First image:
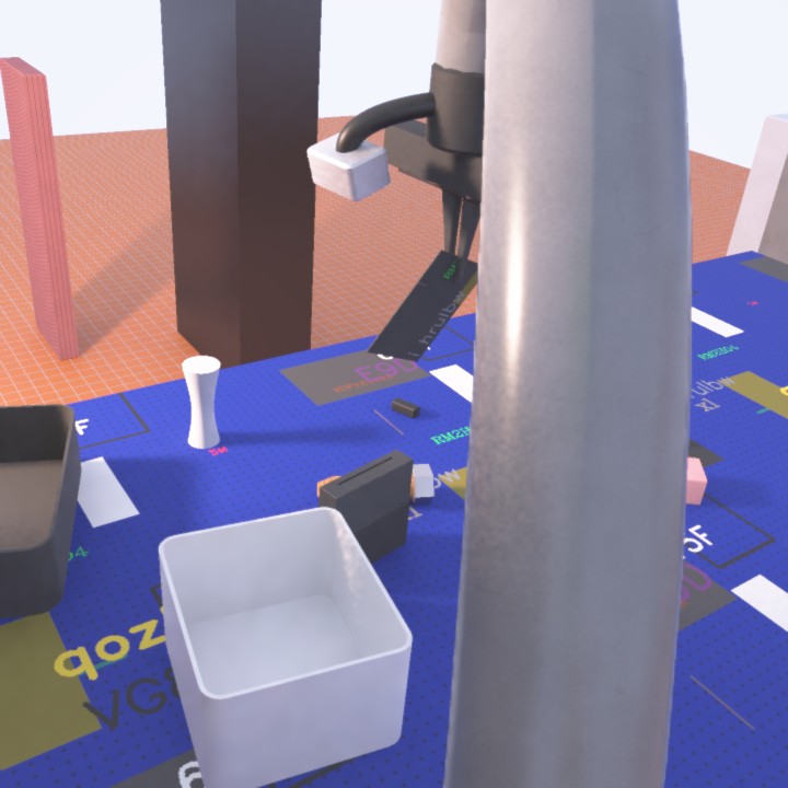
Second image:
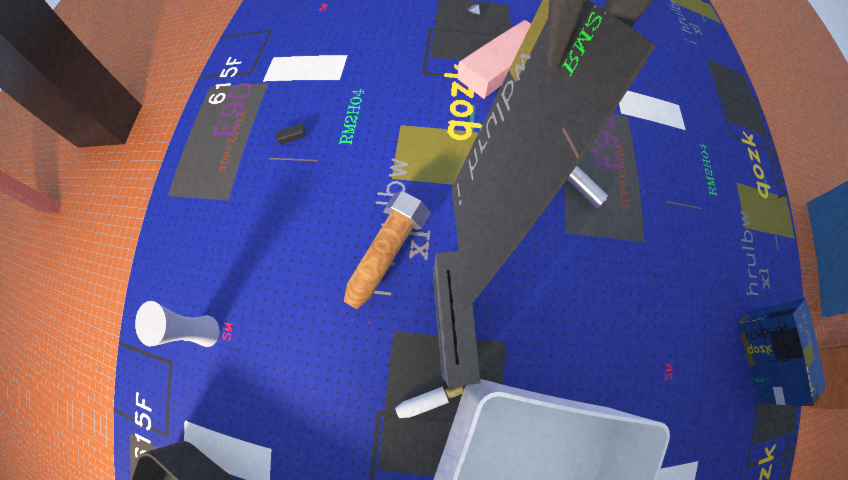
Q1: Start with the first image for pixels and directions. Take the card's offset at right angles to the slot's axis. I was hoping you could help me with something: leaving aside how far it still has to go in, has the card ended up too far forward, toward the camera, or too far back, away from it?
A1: back

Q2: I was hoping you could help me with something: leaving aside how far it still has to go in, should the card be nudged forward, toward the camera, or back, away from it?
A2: forward

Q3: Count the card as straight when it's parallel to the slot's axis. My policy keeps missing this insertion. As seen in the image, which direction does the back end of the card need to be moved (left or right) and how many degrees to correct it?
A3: Left, 30 degrees

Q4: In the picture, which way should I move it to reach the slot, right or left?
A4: left

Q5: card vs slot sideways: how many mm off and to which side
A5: 12 mm, right

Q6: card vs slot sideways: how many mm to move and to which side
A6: 12 mm, left

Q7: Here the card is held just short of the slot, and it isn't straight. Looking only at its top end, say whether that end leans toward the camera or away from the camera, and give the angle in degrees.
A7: Away from the camera, 2°

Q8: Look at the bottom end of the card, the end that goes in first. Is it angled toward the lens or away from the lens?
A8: toward

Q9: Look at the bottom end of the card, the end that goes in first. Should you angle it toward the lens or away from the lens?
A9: away

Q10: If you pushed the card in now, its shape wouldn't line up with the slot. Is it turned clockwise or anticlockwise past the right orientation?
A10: It's turned clockwise past it.
